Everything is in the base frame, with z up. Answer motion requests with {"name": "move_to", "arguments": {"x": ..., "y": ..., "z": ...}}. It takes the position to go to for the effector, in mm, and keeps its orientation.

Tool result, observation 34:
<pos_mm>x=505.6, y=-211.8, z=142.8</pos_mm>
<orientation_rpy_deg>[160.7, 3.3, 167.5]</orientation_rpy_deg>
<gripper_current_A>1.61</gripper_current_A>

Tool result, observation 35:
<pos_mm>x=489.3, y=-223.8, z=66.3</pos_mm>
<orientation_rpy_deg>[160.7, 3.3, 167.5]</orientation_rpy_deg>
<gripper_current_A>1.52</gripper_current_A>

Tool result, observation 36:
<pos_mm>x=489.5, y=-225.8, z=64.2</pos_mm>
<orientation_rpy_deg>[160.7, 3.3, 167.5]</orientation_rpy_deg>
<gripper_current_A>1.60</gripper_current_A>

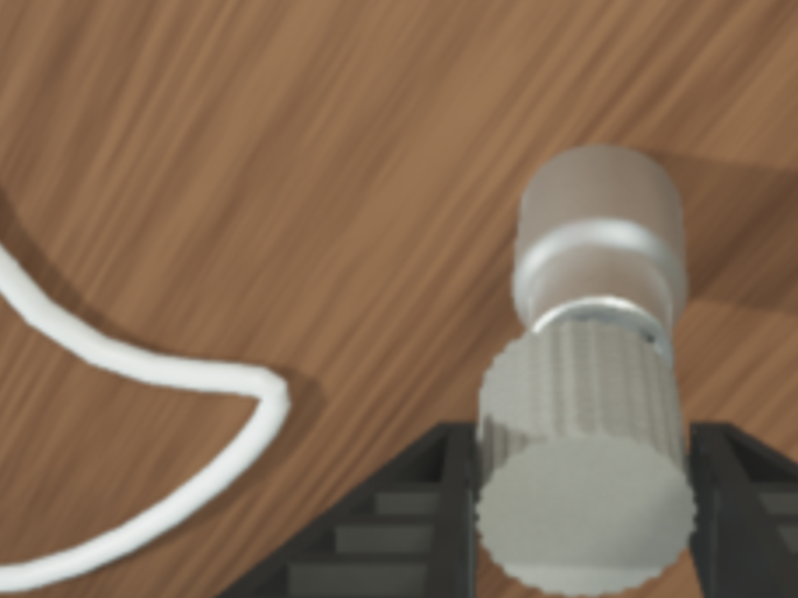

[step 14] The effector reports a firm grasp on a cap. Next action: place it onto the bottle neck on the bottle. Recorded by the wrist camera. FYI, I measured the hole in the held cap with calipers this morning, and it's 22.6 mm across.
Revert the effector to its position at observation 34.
{"name": "move_to", "arguments": {"x": 505.6, "y": -211.8, "z": 142.8}}
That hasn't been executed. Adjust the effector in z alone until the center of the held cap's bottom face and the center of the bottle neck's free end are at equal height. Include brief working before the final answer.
Now at x=489.5, y=-225.8, z=64.2
Move by x=0.0, y=0.0, z=-9.7
x: 489.5 + 0.0 = 489.5
y: -225.8 + 0.0 = -225.8
z: 64.2 - 9.7 = 54.5
=> {"name": "move_to", "arguments": {"x": 489.5, "y": -225.8, "z": 54.5}}
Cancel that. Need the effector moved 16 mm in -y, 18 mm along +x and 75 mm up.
{"name": "move_to", "arguments": {"x": 507.5, "y": -241.8, "z": 139.2}}
